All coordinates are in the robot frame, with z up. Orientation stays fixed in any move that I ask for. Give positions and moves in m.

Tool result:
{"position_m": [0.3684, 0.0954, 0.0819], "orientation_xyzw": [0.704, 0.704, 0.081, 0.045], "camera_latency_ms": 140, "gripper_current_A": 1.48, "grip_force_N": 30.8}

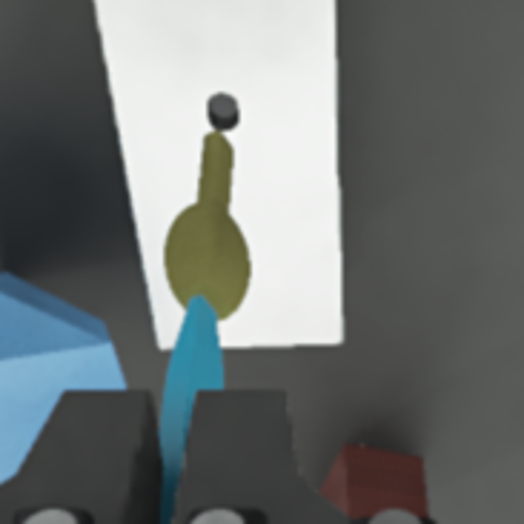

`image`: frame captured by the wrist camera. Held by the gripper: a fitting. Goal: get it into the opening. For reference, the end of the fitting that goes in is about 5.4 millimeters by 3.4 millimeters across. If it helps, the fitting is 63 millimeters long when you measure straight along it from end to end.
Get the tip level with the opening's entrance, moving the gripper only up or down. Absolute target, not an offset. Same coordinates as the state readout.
[0.3684, 0.0954, 0.0700]
